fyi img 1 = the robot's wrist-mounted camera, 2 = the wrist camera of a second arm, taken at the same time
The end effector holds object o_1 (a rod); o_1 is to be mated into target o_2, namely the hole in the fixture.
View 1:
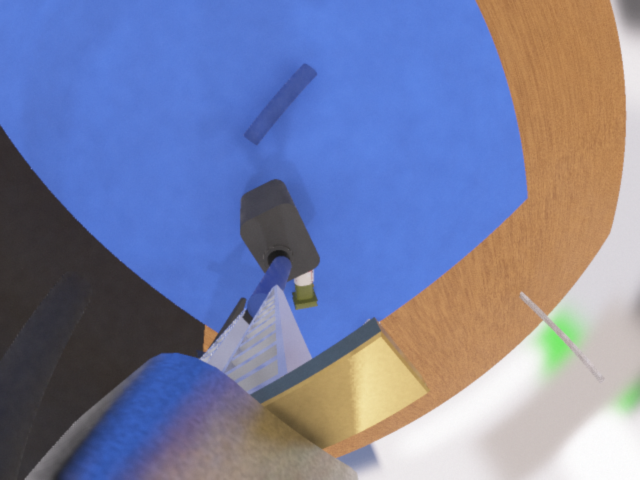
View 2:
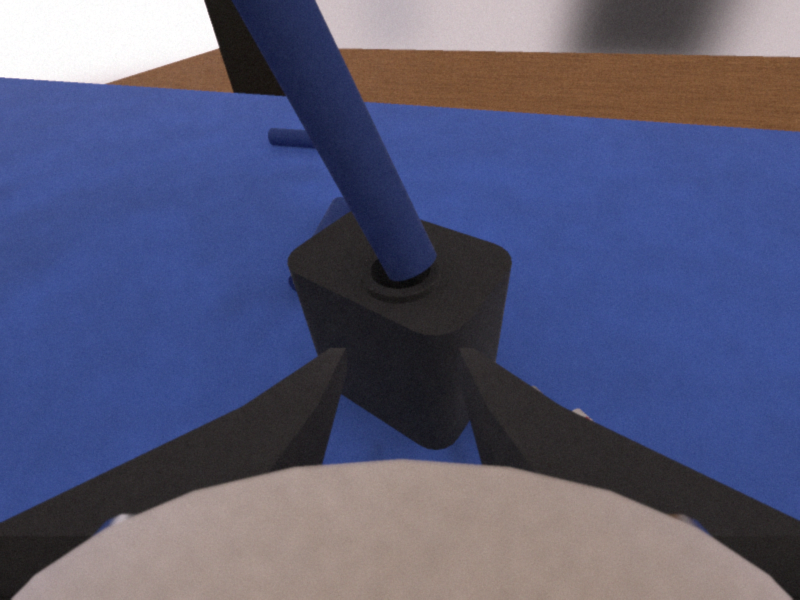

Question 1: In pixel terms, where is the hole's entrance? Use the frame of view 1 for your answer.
(278, 259)
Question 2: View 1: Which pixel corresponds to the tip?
(281, 265)
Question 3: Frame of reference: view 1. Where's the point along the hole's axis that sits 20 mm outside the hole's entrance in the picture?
(281, 271)
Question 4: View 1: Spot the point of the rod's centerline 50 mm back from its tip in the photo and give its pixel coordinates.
(273, 282)
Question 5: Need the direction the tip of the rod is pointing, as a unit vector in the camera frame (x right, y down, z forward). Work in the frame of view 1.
[0.00, -0.17, 0.99]
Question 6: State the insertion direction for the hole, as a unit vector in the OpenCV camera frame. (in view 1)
[-0.24, -0.49, 0.84]
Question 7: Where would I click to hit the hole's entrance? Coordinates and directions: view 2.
(400, 269)
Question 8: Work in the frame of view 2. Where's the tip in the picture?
(411, 264)
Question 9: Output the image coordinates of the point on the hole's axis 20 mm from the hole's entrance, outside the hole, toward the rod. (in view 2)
(396, 221)
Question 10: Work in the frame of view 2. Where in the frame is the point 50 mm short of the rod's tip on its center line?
(339, 125)
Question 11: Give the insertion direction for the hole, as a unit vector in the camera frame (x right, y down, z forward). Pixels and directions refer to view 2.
[0.06, 0.73, 0.68]
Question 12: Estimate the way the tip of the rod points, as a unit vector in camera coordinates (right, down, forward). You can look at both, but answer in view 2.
[0.43, 0.77, 0.47]
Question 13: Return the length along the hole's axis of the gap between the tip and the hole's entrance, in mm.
4 mm
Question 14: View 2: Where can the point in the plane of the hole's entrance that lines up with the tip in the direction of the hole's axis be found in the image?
(412, 273)
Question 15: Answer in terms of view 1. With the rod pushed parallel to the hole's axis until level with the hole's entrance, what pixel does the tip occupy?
(281, 263)
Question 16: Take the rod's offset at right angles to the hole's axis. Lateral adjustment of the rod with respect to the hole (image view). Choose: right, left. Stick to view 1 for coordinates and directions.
Left
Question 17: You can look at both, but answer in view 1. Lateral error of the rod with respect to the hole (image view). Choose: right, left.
Right
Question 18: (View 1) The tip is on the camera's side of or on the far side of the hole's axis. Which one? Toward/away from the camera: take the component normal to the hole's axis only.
Far side
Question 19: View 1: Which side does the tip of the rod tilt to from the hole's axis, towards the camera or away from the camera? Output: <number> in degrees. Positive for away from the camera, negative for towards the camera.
22.5
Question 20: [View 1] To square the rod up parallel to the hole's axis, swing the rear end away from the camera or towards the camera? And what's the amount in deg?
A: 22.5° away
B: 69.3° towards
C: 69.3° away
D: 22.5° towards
A
